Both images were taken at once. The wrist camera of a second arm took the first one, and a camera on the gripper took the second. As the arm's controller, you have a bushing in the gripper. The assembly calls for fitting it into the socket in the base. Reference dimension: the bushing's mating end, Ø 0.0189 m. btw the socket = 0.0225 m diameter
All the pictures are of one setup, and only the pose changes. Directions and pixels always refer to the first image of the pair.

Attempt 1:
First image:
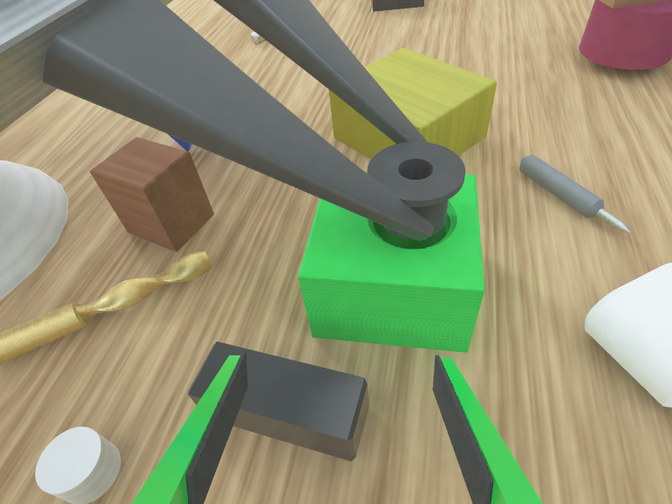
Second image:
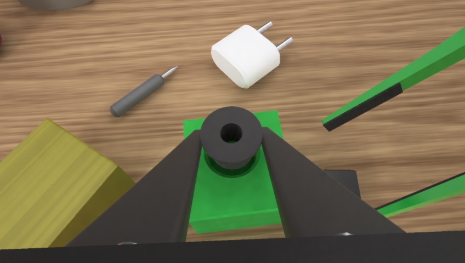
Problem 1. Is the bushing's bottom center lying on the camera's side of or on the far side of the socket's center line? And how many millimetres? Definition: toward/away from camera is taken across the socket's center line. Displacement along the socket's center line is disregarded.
0.1 mm to the camera's side
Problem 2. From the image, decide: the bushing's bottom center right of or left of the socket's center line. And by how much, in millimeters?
0.4 mm right
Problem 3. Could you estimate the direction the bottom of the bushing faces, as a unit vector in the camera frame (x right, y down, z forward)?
[0.09, 0.67, 0.73]

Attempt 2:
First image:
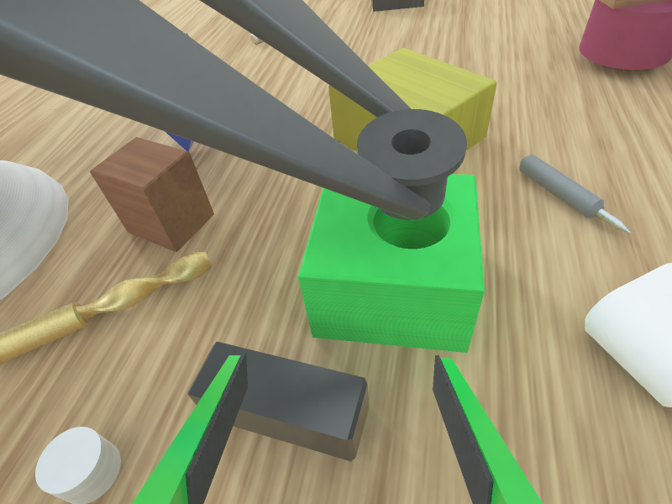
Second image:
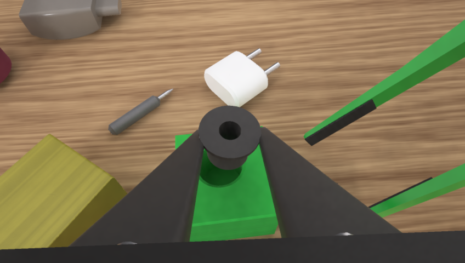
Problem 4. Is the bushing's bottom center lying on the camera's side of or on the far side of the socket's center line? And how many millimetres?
4.2 mm to the camera's side
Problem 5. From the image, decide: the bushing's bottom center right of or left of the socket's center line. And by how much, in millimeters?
1.1 mm left
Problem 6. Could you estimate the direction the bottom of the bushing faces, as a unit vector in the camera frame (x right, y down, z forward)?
[0.11, 0.60, 0.79]

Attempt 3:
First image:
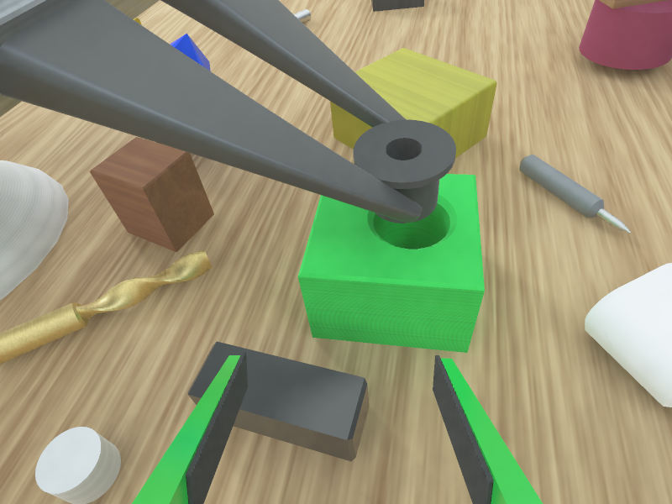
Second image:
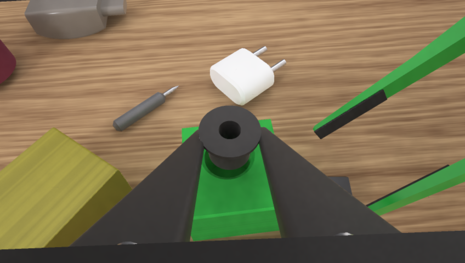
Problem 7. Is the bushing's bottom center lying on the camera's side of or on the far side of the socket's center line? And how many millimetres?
0.7 mm to the camera's side
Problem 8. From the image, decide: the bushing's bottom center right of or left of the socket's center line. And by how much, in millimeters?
2.6 mm left
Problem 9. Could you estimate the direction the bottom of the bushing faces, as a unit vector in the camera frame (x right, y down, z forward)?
[0.11, 0.64, 0.76]

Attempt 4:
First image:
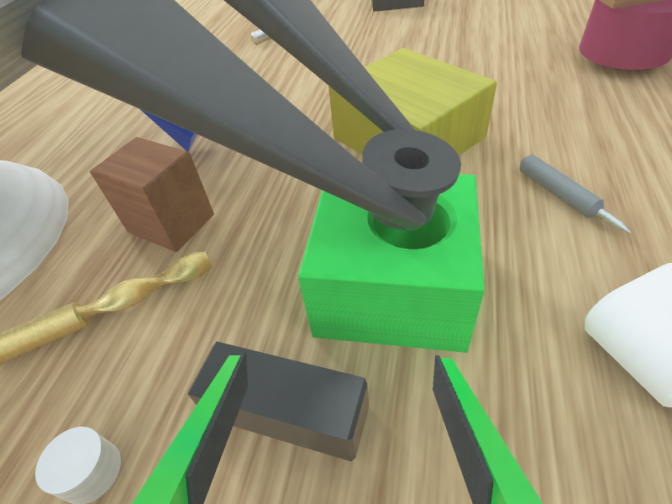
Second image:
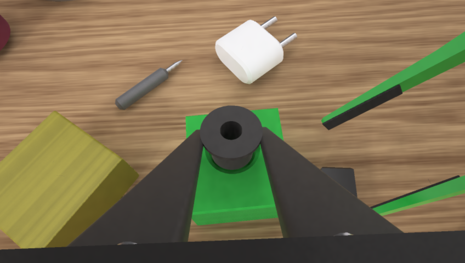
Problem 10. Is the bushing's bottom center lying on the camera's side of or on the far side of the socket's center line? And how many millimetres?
0.5 mm to the far side
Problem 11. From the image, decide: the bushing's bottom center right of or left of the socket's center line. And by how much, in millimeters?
3.2 mm left
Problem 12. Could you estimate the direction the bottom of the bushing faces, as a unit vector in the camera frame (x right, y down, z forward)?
[-0.05, 0.64, 0.77]

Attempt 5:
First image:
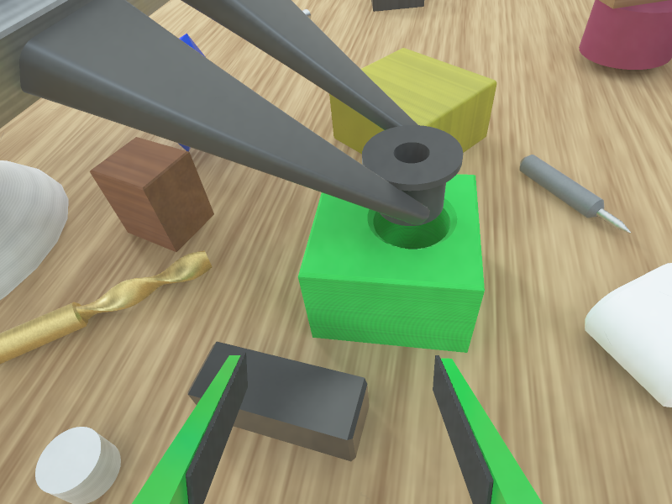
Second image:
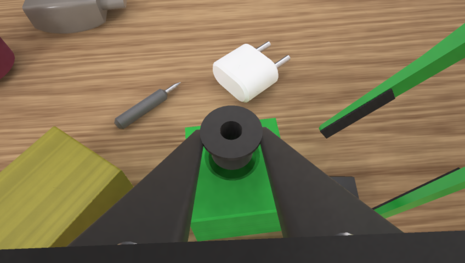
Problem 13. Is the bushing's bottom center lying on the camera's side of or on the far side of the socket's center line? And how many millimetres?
0.1 mm to the far side
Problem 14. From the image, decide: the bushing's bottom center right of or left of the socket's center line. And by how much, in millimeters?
0.8 mm left
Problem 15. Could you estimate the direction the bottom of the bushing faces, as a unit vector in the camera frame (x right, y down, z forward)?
[0.09, 0.67, 0.74]

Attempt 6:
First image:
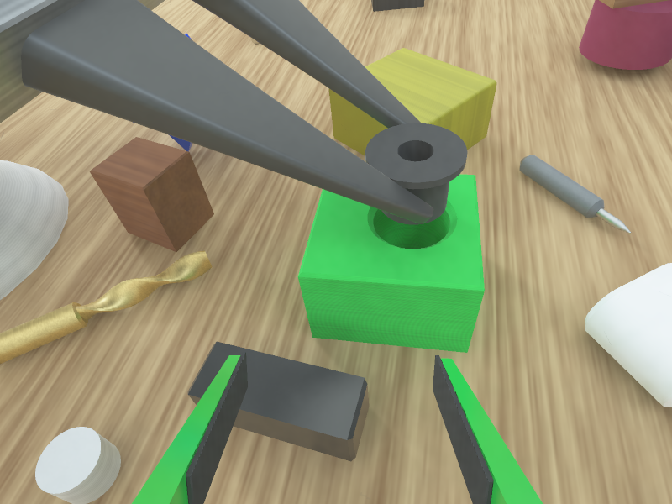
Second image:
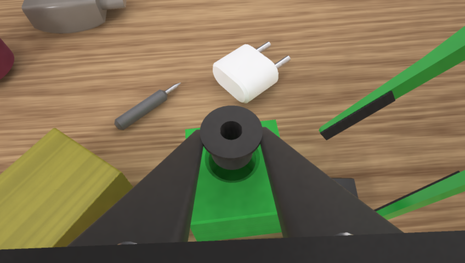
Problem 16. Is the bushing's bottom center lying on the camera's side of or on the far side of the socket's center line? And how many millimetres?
0.0 mm
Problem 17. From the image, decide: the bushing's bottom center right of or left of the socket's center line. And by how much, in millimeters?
0.0 mm
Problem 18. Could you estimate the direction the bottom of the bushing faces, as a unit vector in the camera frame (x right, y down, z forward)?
[0.09, 0.67, 0.74]
